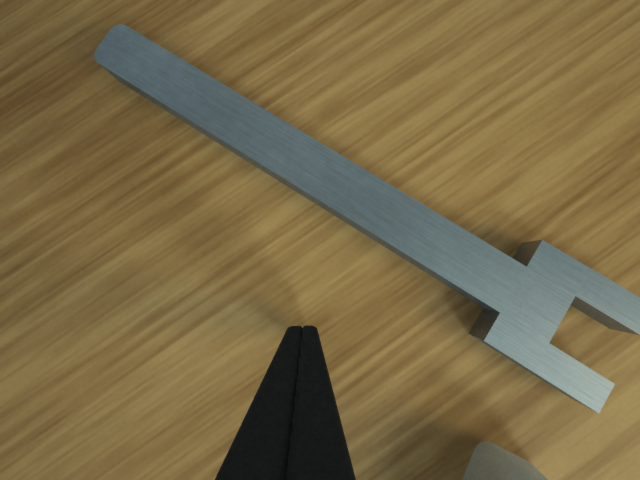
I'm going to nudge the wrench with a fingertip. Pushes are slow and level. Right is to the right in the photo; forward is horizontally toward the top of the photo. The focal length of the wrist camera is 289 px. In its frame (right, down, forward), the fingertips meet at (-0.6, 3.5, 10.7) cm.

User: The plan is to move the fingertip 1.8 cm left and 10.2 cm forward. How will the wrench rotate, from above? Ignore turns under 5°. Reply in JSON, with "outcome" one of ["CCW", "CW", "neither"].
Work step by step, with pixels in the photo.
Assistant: The push goes from (303, 335) to (260, 76).
In the photo, it goes mostly up.
The center of mass is at (366, 204).
The push's line passes left of the center of mass.
Pushing up, left of the center of mass, turns it clockwise.
Answer: {"outcome": "CW"}

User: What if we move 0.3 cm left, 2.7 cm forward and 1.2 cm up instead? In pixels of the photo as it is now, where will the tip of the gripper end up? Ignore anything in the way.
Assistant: (291, 260)

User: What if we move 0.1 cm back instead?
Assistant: (303, 338)

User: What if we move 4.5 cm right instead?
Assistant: (425, 336)
